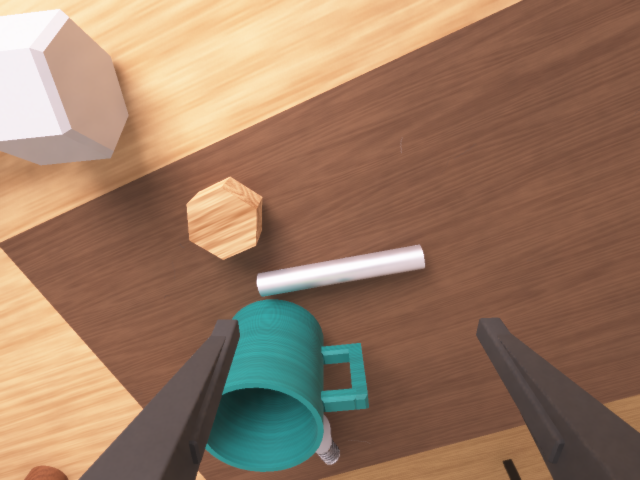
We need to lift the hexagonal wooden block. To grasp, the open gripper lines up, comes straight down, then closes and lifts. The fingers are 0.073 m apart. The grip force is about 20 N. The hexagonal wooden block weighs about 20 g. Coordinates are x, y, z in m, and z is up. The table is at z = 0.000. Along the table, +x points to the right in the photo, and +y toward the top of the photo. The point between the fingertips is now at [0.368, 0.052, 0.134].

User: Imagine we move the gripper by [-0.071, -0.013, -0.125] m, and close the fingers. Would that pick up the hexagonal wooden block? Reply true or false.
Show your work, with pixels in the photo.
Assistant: Open fingertips: [170, 217] and [285, 216]
Their height above the table: 0.009 m
Way in: clear.
The fingers overlap it by 0.015 m from their tips.
Width at the pads: 0.041 m
Once gripped, the pads press on it about 5° from head-on.
Weight: about 20 g
Center of mass: [226, 218], 0.001 m horizontally from the middle of where it's gripped
The pads can hold that.
Answer: true

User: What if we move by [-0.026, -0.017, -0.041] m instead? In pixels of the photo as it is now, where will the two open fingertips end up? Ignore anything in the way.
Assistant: [201, 299] and [371, 298]

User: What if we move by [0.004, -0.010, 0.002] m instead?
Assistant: [252, 358] and [485, 357]

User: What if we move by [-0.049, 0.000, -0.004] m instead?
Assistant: [89, 318] and [317, 317]
